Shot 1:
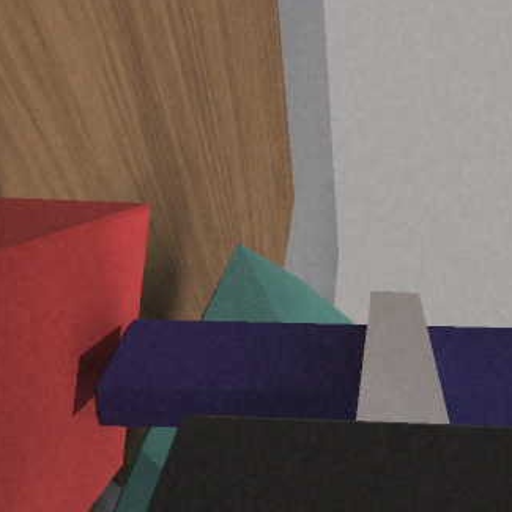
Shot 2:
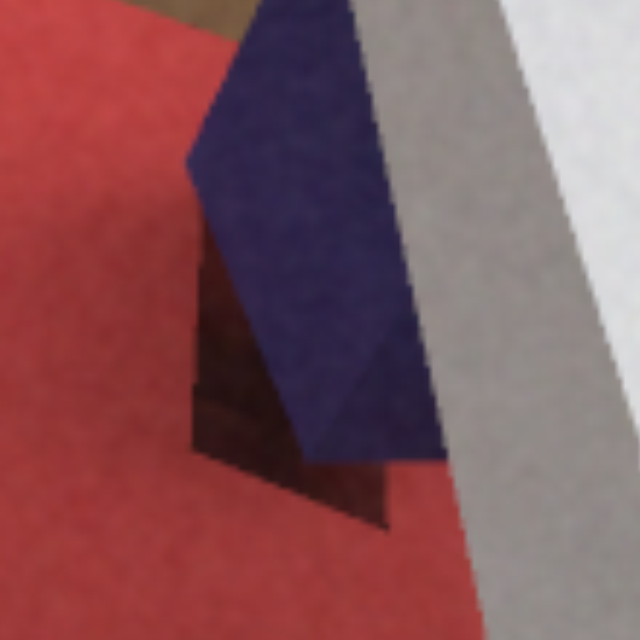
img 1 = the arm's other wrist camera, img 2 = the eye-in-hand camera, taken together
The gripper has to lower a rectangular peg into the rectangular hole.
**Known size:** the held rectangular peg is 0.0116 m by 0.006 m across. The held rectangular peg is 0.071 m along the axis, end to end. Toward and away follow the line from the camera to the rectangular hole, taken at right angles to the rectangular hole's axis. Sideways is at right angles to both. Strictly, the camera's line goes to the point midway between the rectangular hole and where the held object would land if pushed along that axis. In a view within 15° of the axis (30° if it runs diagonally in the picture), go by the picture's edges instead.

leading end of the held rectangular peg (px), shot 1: (112, 369)
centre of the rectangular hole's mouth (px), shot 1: (99, 366)
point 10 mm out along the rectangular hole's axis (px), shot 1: (175, 369)
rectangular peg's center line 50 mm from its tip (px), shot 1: (484, 376)
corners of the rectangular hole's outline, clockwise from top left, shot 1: (79, 356), (121, 324), (115, 375), (72, 417)
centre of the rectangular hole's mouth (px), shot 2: (290, 335)
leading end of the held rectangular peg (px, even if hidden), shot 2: (312, 313)
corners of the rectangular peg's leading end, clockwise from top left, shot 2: (203, 189), (312, 188), (432, 449), (312, 450)
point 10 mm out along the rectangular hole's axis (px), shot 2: (369, 204)
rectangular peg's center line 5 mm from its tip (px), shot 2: (350, 246)
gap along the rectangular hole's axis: 1.7 mm
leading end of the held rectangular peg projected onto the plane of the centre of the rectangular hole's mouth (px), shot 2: (299, 334)
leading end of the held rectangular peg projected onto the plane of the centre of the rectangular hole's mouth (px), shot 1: (99, 368)
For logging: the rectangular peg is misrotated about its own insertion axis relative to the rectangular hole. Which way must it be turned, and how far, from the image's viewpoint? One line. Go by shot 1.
clockwise 24 degrees
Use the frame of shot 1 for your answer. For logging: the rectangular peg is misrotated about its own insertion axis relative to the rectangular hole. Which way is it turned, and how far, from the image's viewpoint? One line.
counterclockwise 24 degrees
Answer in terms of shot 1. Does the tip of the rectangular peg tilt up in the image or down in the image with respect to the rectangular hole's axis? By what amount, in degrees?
down, 1 degree
